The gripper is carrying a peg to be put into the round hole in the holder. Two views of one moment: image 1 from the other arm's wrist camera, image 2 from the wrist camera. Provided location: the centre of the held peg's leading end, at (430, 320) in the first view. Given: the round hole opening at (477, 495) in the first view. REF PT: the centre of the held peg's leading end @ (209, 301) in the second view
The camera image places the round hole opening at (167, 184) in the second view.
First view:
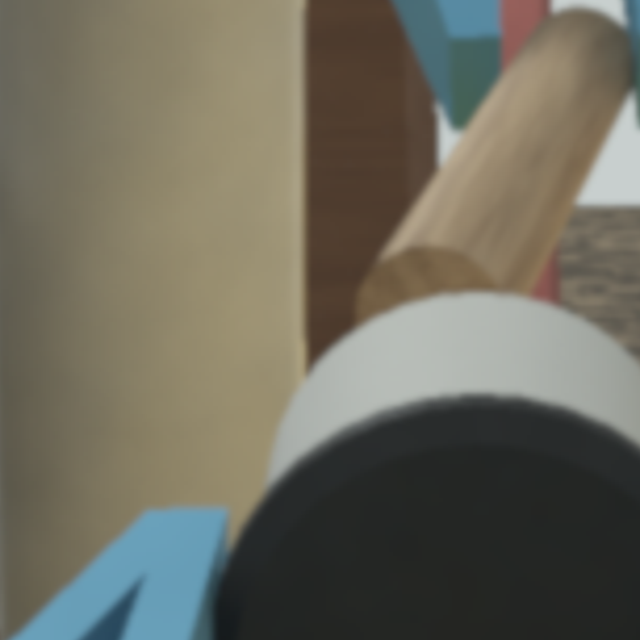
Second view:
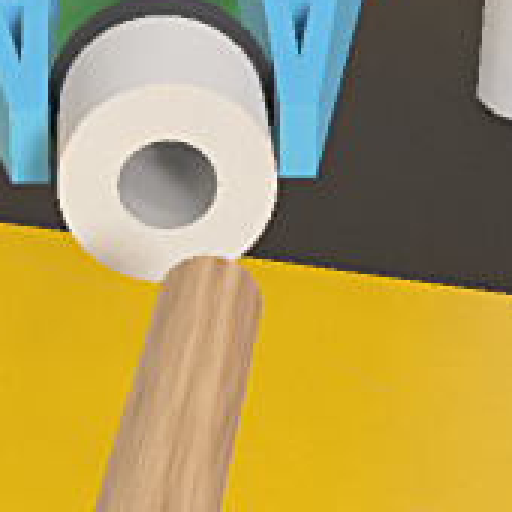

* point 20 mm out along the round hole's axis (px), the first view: (477, 376)
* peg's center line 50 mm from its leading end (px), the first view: (545, 123)
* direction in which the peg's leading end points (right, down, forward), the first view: [-0.14, 0.16, -0.98]
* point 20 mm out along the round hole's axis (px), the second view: (174, 272)
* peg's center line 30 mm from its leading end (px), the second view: (167, 470)
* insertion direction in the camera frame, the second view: [-0.05, -0.43, 0.90]
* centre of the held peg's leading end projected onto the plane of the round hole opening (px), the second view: (195, 175)
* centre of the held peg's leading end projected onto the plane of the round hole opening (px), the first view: (423, 478)
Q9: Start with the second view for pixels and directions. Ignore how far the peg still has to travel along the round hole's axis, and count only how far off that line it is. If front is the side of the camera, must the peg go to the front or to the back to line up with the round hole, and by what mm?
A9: To the back, 0.8 mm.
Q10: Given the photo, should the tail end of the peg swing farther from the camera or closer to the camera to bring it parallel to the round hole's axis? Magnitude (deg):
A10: farther, 1 degree
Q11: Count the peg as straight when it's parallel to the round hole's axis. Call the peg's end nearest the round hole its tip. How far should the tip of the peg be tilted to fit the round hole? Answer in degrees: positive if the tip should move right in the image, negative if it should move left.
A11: -9°
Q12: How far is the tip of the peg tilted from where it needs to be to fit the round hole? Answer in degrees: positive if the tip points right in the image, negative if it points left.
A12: +9°
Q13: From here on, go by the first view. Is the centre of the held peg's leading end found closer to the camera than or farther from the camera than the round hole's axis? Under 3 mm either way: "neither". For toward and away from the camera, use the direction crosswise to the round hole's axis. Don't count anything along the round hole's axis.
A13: neither
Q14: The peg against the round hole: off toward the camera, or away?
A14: toward the camera
